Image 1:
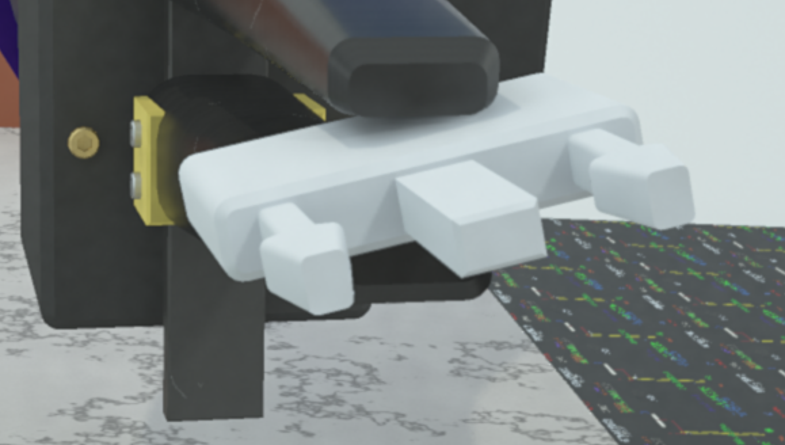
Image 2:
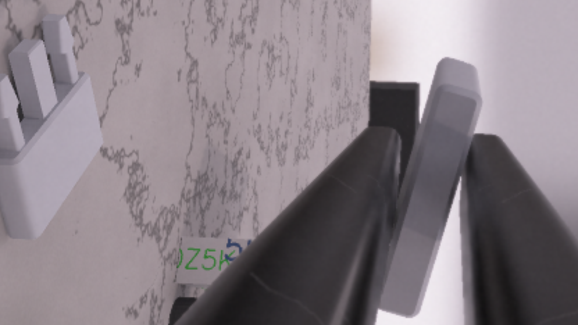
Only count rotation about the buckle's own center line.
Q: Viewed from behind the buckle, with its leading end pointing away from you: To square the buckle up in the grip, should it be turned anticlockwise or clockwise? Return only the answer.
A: anticlockwise
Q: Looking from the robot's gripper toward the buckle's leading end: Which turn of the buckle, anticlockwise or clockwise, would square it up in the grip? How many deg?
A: anticlockwise, 12 deg
